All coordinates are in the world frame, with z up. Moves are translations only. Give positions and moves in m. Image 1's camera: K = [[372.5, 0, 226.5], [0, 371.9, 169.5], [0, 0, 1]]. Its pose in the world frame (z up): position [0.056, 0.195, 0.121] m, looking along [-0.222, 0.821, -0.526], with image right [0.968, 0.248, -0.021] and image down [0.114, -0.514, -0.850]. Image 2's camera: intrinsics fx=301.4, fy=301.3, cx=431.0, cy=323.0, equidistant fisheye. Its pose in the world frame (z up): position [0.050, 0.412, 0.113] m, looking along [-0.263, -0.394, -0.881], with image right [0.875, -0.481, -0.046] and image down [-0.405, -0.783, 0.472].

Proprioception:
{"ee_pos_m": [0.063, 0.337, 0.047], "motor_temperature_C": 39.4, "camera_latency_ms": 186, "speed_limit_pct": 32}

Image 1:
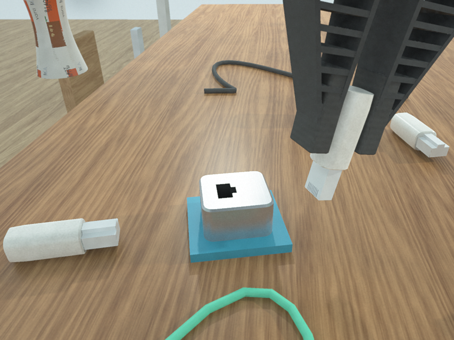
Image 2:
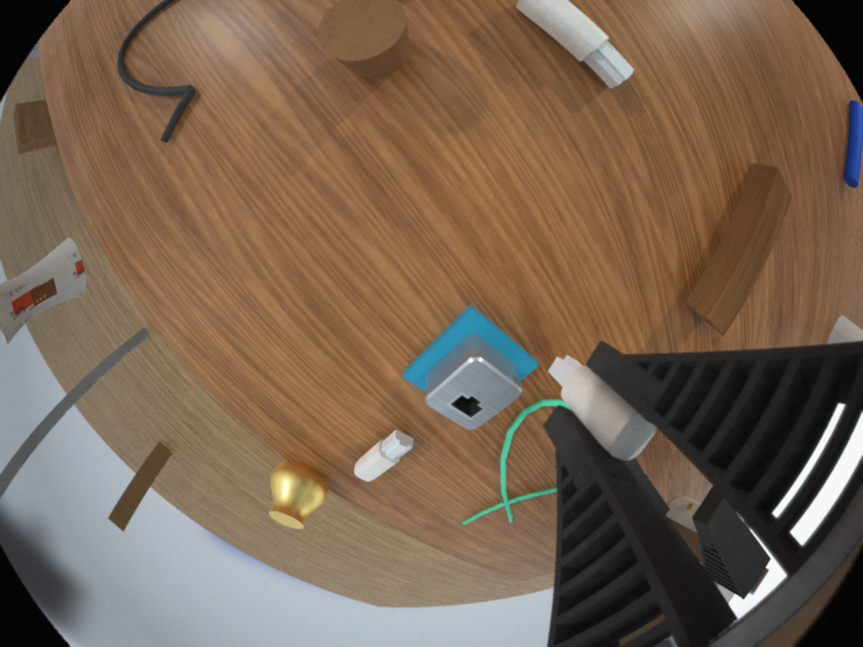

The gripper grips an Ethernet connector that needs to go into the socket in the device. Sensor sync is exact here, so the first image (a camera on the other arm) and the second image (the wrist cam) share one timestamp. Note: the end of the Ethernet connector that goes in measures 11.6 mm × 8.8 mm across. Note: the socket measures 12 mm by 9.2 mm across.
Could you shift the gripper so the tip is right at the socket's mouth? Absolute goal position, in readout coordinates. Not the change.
[0.021, 0.335, 0.044]
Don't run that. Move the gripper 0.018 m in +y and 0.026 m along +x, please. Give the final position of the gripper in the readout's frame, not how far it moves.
[0.089, 0.355, 0.047]
